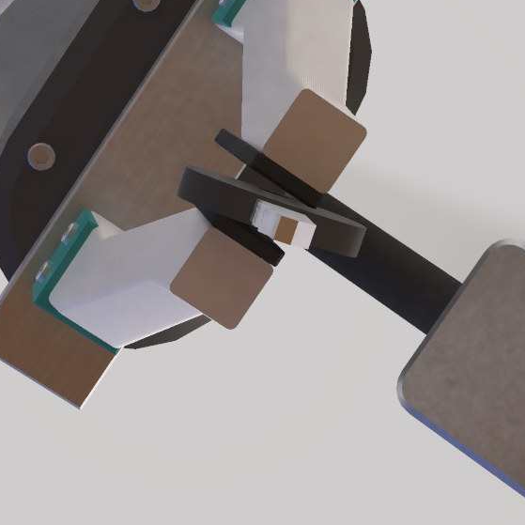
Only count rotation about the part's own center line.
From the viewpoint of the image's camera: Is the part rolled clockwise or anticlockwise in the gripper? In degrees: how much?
15° anticlockwise
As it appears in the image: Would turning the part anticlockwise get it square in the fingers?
no
